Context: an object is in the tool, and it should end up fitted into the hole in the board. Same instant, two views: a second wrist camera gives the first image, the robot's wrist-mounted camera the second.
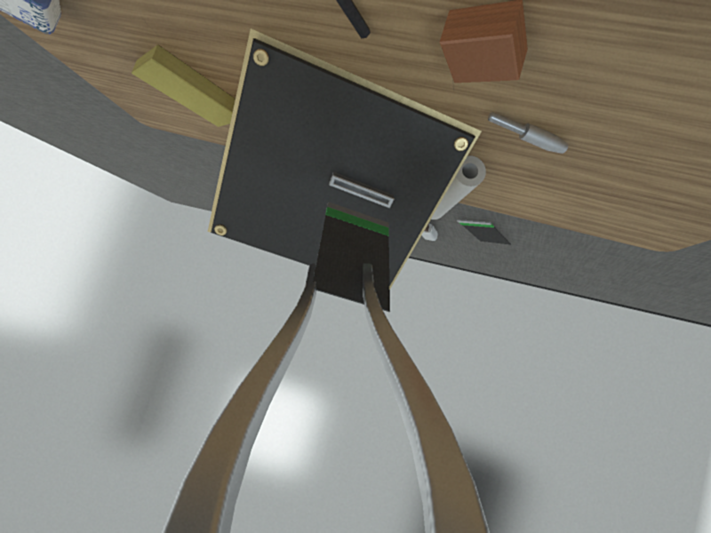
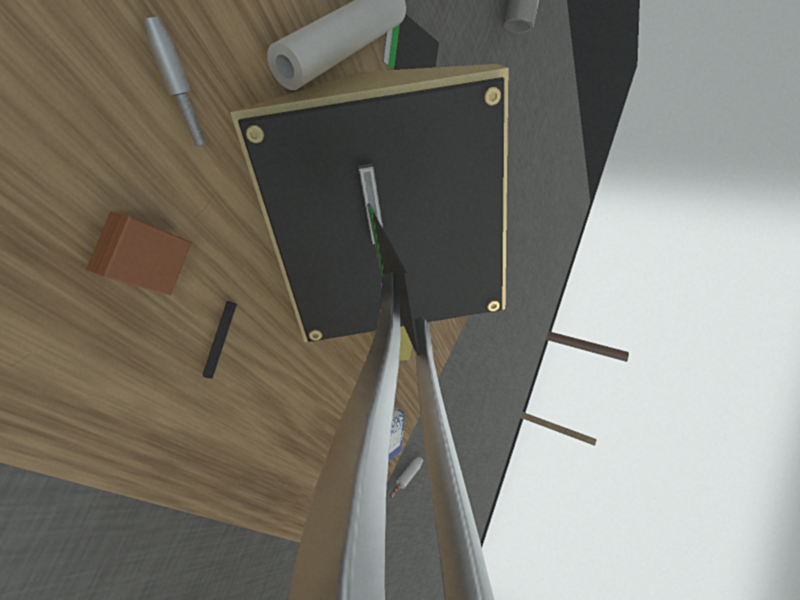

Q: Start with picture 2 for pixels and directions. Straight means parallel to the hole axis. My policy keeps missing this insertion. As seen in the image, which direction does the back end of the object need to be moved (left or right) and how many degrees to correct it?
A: Left, 8 degrees

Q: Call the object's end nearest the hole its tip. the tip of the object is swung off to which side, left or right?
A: left

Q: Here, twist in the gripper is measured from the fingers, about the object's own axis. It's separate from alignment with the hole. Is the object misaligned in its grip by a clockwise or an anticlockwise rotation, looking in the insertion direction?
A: Clockwise

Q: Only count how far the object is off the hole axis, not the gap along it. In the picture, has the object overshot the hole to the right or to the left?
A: It has overshot to the left.

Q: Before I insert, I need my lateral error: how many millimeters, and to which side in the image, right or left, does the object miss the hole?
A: 0.8 mm, left

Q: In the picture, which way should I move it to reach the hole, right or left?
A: right

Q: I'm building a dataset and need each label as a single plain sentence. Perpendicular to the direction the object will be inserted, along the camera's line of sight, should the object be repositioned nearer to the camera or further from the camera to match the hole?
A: It should be repositioned nearer to the camera.
